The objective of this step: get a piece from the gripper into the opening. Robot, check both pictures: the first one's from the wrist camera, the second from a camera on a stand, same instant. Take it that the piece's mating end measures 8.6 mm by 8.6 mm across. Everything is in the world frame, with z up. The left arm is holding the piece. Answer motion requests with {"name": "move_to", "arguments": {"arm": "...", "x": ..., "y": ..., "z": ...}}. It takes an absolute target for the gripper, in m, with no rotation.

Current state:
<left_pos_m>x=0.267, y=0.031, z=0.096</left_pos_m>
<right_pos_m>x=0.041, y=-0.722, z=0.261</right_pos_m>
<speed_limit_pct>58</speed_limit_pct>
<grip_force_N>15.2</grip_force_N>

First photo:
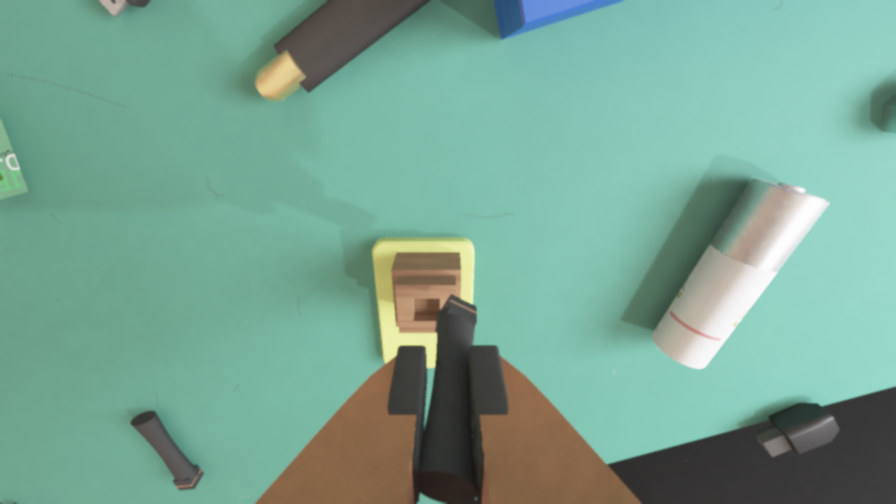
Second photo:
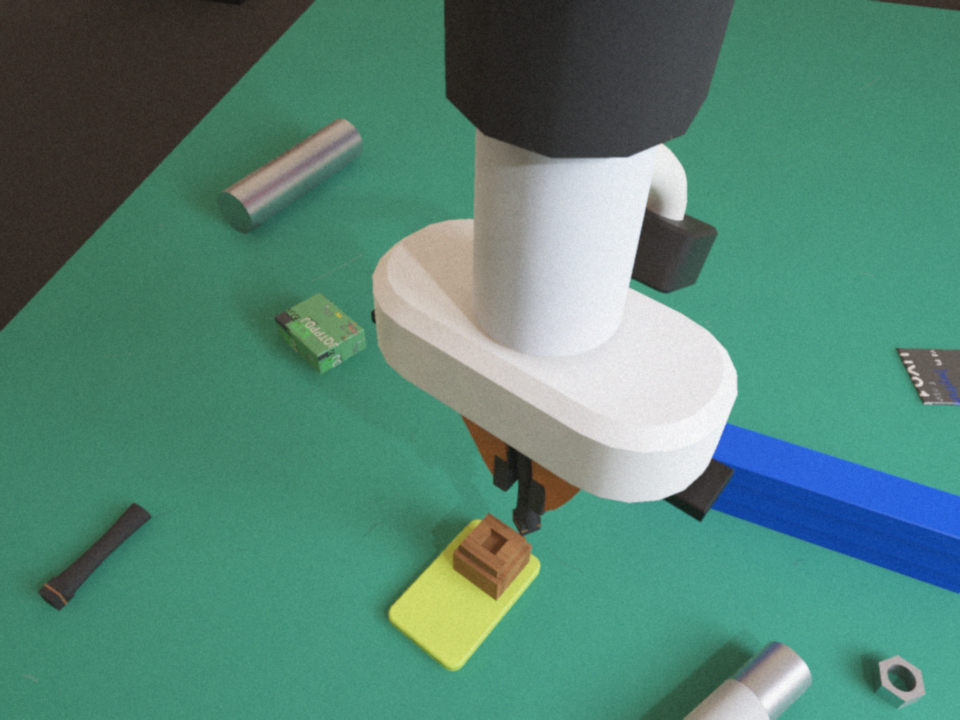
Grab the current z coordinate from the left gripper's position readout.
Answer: 0.096

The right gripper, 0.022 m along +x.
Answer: {"name": "move_to", "arguments": {"arm": "right", "x": 0.063, "y": -0.722, "z": 0.261}}

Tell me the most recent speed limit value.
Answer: 58%

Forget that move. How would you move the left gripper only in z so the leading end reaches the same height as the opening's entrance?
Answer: {"name": "move_to", "arguments": {"arm": "left", "x": 0.267, "y": 0.031, "z": 0.084}}
